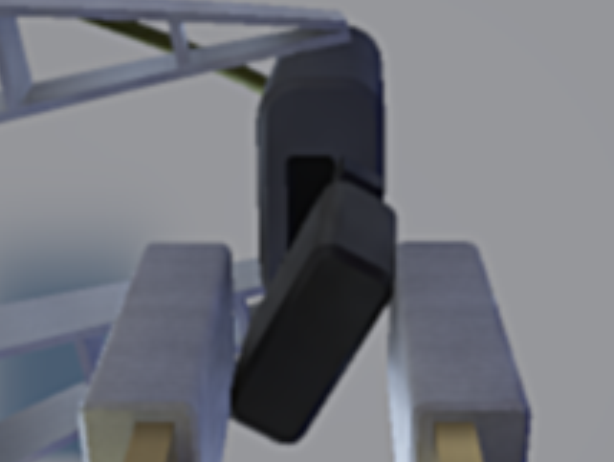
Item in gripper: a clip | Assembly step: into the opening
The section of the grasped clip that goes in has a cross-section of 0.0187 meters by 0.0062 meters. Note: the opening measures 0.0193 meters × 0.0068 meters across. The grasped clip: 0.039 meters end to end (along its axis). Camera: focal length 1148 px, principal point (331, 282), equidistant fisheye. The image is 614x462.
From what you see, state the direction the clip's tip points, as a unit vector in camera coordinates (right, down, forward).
[0.07, -0.39, 0.92]

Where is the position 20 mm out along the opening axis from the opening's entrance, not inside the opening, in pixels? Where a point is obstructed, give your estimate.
(303, 277)

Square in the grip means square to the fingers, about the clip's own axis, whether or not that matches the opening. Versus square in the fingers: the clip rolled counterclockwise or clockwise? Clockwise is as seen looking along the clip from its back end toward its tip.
Clockwise

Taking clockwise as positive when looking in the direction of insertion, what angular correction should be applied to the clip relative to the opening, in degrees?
-29°

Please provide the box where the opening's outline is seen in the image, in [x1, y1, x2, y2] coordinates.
[285, 155, 335, 286]

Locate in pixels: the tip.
(332, 220)

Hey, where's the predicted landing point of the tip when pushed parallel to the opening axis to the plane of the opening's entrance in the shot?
(333, 200)

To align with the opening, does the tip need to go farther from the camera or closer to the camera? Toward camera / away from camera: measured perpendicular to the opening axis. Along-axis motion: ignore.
Farther

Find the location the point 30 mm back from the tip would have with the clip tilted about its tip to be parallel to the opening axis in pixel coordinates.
(323, 315)

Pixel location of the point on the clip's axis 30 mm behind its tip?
(313, 314)

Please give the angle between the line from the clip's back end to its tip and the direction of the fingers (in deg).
4°

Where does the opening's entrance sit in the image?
(311, 222)

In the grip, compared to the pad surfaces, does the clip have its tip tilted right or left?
Right
